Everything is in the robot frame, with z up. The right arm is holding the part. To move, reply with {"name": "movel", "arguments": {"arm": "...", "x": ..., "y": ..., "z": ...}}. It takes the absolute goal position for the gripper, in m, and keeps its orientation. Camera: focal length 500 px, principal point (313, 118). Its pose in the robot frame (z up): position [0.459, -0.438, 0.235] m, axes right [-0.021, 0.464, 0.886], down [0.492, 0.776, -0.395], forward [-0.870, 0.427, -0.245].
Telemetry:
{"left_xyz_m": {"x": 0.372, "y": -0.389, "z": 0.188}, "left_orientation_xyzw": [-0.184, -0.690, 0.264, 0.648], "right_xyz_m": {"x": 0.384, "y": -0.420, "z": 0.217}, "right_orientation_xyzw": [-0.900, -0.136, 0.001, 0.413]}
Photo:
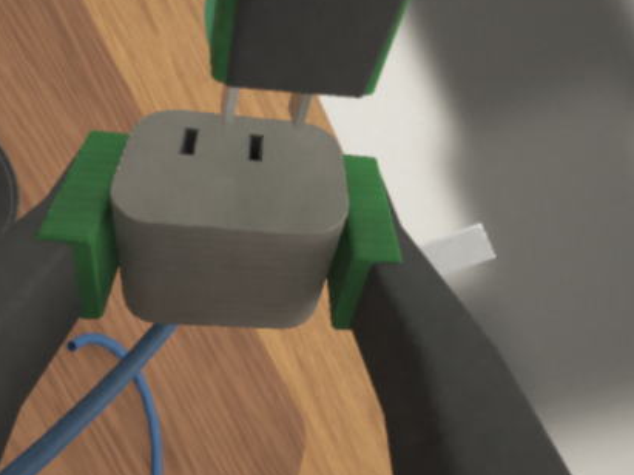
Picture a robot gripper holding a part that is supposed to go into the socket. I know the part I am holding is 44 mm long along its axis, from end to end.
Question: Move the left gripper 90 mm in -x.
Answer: {"name": "movel", "arguments": {"arm": "left", "x": 0.282, "y": -0.389, "z": 0.188}}

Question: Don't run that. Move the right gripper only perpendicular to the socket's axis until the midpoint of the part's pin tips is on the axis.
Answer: {"name": "movel", "arguments": {"arm": "right", "x": 0.383, "y": -0.424, "z": 0.212}}

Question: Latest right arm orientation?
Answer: [-0.900, -0.136, 0.001, 0.413]
